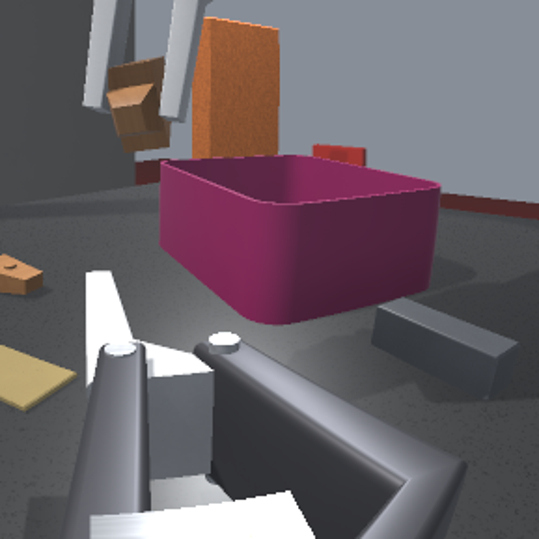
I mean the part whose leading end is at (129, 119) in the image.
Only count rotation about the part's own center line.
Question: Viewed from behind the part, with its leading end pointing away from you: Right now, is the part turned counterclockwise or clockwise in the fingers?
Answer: clockwise
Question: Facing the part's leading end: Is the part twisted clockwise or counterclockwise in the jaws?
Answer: counterclockwise
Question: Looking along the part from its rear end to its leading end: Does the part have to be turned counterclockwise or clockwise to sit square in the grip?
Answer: counterclockwise
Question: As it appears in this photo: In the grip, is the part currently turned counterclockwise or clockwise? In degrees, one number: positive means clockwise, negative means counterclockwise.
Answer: -15.7
